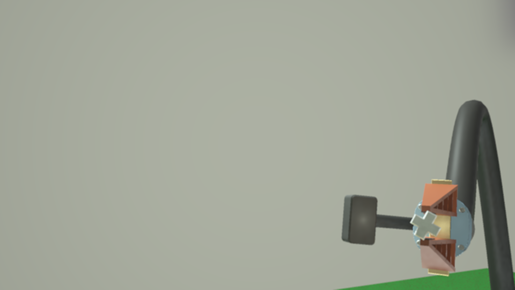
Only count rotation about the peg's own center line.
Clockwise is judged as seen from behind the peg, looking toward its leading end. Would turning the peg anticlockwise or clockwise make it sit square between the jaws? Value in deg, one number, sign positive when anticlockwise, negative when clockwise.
-25

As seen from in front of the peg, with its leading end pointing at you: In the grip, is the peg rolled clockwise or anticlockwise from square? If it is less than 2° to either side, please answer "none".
Clockwise

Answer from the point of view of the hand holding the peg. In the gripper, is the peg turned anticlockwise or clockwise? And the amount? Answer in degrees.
25° anticlockwise
